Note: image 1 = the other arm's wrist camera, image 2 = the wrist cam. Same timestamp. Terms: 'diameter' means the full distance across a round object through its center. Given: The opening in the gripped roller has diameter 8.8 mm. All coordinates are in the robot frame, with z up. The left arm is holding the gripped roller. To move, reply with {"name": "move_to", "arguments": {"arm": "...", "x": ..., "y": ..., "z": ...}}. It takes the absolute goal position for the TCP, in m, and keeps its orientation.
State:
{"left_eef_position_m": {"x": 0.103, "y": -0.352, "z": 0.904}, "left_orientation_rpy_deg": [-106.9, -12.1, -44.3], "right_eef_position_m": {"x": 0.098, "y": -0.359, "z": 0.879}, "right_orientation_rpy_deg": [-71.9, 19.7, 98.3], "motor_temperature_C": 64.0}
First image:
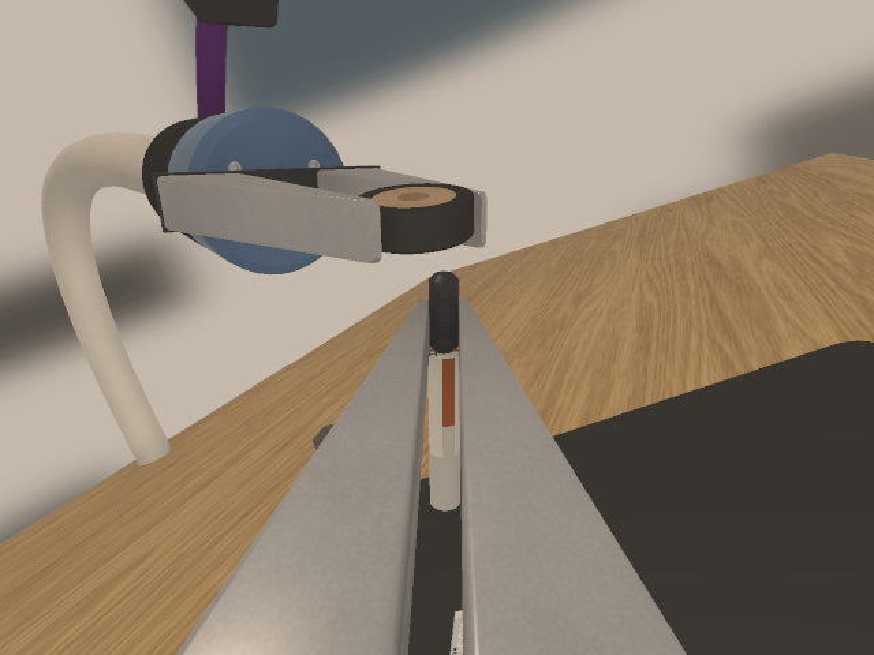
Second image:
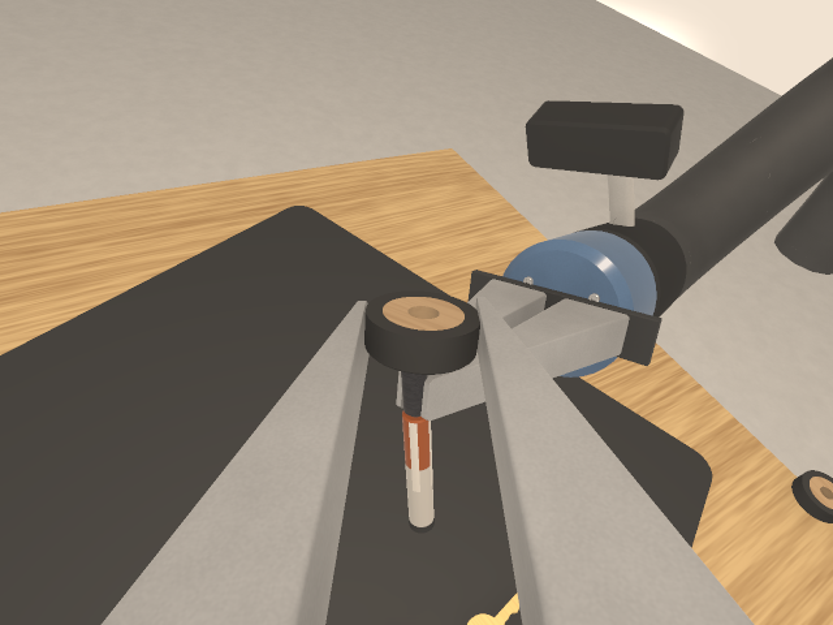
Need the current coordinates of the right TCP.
{"x": 0.098, "y": -0.359, "z": 0.879}

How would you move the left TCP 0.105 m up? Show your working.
Now at {"x": 0.103, "y": -0.352, "z": 0.904}
Move by {"x": 0.000, "y": 0.000, "z": 0.105}
x: 0.103 + 0.000 = 0.103
y: -0.352 + 0.000 = -0.352
z: 0.904 + 0.105 = 1.009
Answer: {"name": "move_to", "arguments": {"arm": "left", "x": 0.103, "y": -0.352, "z": 1.009}}
